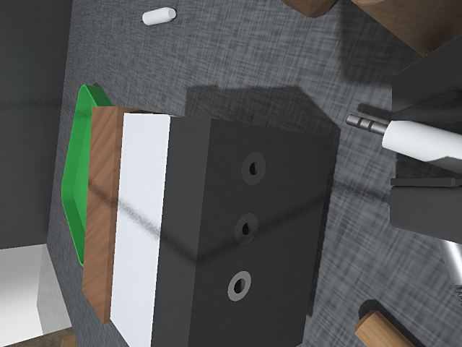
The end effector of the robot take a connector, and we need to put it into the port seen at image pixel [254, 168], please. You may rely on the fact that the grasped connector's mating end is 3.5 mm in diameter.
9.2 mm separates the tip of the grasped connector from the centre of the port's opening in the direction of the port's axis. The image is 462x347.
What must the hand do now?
Swing the connector's rear end 14° up in the image and 6° toward the camera, pivoting on its leading end. Move the connector 18 mm down in the image and 31 mm toward the camera. Then guide it straight in.
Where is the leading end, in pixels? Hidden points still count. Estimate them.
[347, 118]
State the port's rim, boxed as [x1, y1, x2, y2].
[249, 161, 258, 175]
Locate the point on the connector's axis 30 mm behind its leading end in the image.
[450, 151]
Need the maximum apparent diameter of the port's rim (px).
13 px
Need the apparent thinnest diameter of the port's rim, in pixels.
9 px
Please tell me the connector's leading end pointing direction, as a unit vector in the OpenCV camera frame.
[-0.68, -0.40, 0.62]
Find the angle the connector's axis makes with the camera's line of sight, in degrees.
66°
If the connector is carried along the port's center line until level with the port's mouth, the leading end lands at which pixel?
[323, 118]
